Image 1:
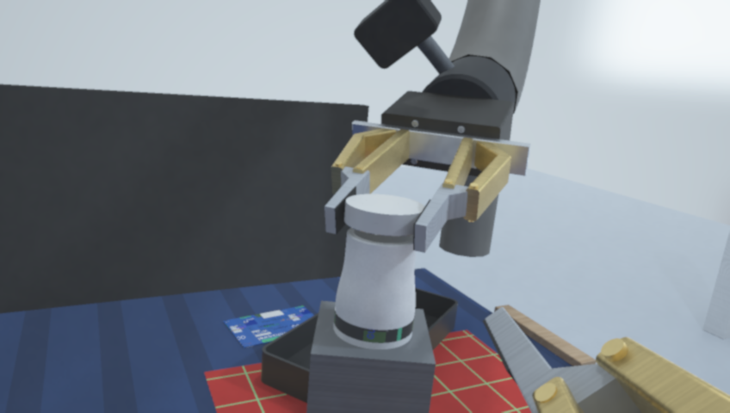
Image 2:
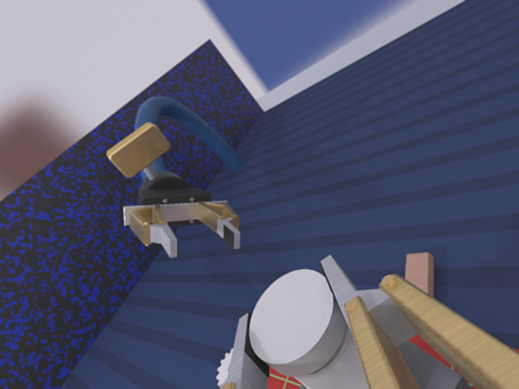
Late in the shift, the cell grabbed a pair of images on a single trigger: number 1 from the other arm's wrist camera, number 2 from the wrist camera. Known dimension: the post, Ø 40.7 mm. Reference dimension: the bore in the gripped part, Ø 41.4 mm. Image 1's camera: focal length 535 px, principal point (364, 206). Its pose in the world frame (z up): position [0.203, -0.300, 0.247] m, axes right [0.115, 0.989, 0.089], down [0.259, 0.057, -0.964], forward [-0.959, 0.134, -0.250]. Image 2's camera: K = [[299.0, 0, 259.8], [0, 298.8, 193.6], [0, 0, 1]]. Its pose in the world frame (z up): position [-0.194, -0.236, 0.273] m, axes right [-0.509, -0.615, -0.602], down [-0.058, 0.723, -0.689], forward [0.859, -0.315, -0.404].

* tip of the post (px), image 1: (382, 233)
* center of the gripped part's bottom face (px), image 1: (383, 223)
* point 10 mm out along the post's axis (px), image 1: (384, 217)
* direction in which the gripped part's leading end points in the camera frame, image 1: [-0.09, 0.96, 0.25]
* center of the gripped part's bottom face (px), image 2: (302, 324)
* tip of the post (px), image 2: (309, 331)
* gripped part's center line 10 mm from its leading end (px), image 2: (290, 313)
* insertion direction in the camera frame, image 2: [0.60, 0.69, 0.40]
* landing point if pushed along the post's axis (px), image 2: (309, 331)
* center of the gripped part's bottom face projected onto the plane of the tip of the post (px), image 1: (382, 233)
